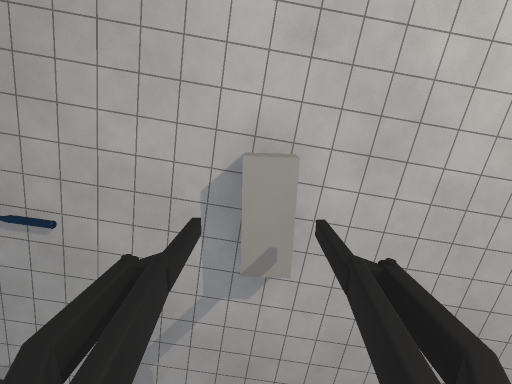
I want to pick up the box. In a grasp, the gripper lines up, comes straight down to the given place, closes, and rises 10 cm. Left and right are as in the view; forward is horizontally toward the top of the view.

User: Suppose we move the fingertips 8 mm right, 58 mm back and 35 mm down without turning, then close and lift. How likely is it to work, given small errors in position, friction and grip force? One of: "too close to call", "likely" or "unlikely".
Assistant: too close to call

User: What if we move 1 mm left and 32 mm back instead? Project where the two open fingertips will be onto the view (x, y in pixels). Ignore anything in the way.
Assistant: [202, 267] and [311, 268]

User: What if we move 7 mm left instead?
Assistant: [190, 226] and [304, 227]
